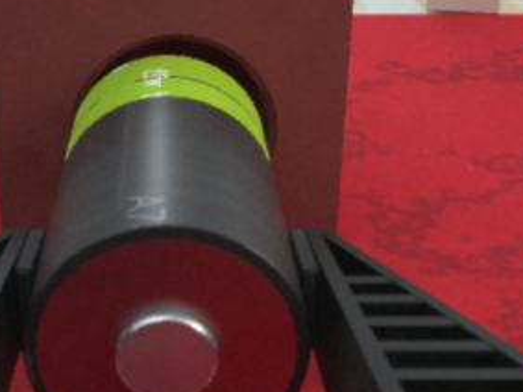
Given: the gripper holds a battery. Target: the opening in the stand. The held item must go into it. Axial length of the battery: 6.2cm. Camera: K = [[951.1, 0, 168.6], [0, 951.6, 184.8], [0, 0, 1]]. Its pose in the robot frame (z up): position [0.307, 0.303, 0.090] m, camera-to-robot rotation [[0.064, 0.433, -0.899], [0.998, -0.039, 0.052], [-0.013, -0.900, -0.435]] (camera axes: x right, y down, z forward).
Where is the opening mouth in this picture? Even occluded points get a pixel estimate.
[173, 135]
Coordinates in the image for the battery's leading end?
[167, 147]
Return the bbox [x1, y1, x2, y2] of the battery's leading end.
[72, 55, 262, 231]
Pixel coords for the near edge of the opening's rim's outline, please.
[158, 43]
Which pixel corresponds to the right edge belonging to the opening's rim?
[269, 119]
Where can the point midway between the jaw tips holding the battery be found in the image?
[167, 265]
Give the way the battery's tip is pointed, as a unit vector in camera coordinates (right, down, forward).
[0.00, -0.42, 0.91]
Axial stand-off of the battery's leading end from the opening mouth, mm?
2.7 mm
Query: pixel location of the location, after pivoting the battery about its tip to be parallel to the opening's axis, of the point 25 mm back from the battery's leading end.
[178, 213]
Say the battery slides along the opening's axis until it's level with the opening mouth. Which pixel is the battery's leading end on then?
[166, 140]
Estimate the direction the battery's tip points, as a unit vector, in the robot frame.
[-1.00, 0.06, -0.01]
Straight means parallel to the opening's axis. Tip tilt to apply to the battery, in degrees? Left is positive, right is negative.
+4°
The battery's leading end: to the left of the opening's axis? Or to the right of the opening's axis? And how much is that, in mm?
1.4 mm left
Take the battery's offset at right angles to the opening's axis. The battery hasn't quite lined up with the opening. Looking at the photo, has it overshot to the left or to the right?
It has overshot to the left.
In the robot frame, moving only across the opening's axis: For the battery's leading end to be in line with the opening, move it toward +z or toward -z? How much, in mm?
0.9 mm +z
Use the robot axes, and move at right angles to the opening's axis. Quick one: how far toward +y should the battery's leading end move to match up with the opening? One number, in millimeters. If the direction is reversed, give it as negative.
+1.3
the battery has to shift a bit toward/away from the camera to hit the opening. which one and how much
toward, 0.7 mm
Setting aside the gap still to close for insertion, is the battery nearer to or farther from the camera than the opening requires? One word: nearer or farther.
farther
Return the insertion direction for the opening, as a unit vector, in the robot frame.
[-1.00, 0.00, 0.00]
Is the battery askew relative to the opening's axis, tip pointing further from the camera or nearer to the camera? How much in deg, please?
1° further
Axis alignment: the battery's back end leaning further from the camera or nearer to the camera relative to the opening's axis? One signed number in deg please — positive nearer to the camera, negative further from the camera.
+1
